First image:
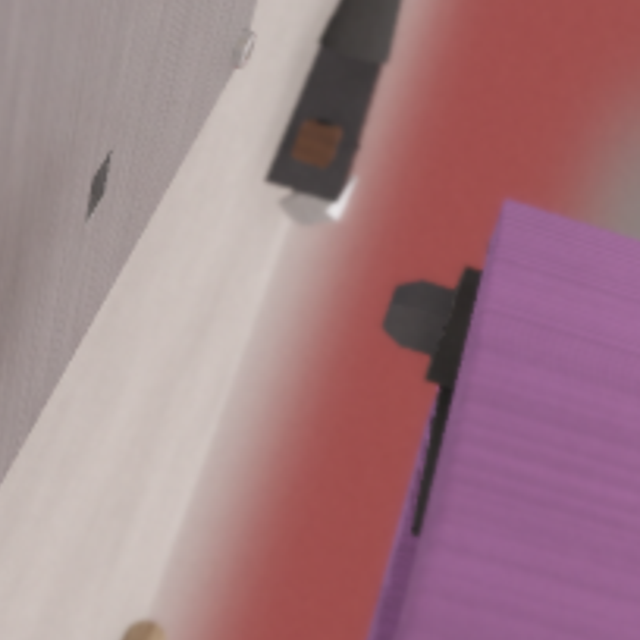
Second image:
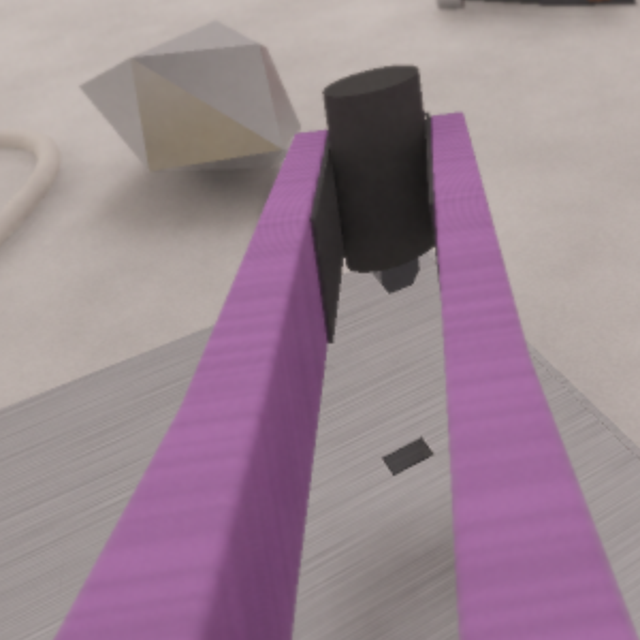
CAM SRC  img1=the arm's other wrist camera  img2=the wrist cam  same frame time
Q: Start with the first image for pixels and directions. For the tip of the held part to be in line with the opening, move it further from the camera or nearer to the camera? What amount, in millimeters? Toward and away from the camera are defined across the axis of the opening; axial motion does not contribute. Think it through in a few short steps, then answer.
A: The first image: leading end at [387, 306], opening at [99, 187]
The second image: leading end at [397, 286], opening at [408, 455]
Let g be the gap along the axis, d the offset away from the first image's camera, and s the offset downward in the first image
s ≈ 2.5 mm
In the first image it looks 26.8 mm out along the axis: 0.98 g + 0.2 d = 26.8
In the second image it looks 1.6 mm across the axis (right is positive): 0.51 d + 0.86 s = 1.6
Solving: g = 27.6 mm, d = -1.1 mm
Final answer: further, 1.1 mm
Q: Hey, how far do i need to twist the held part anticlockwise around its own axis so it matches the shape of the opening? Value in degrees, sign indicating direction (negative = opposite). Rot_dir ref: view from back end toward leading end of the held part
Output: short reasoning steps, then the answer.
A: Across its leading end, its midline runs from [384, 314] to [390, 297]
Matched to the opening, that would run from [384, 314] to [390, 297]
So it's rolled about 0°
Final answer: 0
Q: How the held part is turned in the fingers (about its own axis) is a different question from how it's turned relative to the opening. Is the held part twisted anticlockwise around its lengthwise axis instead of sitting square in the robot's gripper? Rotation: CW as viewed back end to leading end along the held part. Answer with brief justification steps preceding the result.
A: Across its leading end, its midline runs from [384, 314] to [390, 297]
Square in the fingers, that would run from [386, 310] to [389, 301]
So it's rolled about 25° anticlockwise
Final answer: yes
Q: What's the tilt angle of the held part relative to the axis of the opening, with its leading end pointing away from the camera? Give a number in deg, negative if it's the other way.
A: 0
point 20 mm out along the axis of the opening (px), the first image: [317, 254]
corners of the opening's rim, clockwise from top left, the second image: [381, 457], [421, 436], [434, 454], [393, 475]
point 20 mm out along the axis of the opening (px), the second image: [391, 328]
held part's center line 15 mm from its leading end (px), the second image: [384, 183]
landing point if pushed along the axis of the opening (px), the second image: [420, 464]
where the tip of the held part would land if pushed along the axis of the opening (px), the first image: [84, 214]
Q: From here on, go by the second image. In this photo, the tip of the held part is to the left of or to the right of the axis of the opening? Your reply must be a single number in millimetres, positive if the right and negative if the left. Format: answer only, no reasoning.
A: 1.6
